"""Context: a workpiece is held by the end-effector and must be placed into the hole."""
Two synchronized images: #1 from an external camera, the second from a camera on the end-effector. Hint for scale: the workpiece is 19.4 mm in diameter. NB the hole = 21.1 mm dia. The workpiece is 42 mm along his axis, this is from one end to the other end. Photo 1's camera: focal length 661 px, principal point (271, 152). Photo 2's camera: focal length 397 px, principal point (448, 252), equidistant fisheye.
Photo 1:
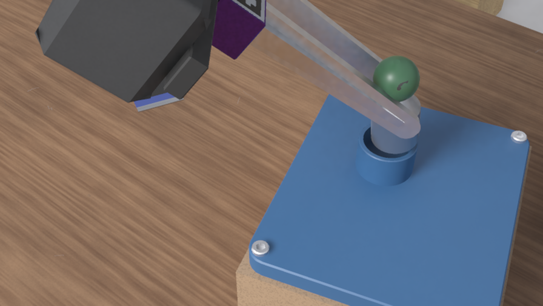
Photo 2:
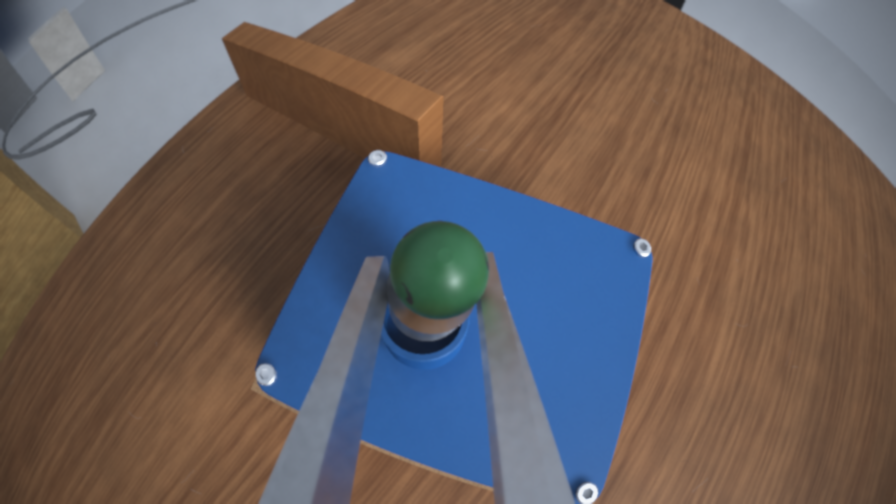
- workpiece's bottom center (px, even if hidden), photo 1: (394, 136)
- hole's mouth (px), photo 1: (388, 140)
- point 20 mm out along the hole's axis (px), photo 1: (394, 103)
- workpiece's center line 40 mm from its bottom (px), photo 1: (396, 65)
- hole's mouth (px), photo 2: (422, 314)
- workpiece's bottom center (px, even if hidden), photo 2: (426, 303)
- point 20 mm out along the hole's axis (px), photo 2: (420, 289)
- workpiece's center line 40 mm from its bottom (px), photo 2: (444, 258)
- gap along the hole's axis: 0.003 m
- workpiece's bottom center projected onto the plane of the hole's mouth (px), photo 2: (426, 307)
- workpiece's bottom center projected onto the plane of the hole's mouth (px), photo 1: (393, 141)

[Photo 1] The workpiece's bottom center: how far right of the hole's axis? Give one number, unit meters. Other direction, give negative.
0.002

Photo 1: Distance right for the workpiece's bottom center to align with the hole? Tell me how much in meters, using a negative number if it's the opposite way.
-0.002

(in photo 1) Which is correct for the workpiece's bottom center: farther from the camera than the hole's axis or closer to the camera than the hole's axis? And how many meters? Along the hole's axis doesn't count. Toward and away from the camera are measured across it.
closer, 0.001 m

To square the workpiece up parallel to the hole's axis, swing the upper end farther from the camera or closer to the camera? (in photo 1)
farther

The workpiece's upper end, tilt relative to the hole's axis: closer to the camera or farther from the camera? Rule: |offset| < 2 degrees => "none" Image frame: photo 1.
closer

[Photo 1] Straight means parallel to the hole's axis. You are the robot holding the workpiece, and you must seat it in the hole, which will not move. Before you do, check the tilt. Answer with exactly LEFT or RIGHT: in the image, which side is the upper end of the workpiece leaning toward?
LEFT

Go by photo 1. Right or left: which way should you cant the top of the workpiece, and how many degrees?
Right, 6 degrees

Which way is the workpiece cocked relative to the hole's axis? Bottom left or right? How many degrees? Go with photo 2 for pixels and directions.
left, 4 degrees

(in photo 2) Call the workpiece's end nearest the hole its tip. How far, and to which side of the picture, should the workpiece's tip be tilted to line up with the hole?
4° to the right

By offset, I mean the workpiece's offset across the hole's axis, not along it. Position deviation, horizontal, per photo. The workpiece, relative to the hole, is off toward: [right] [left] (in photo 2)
Right
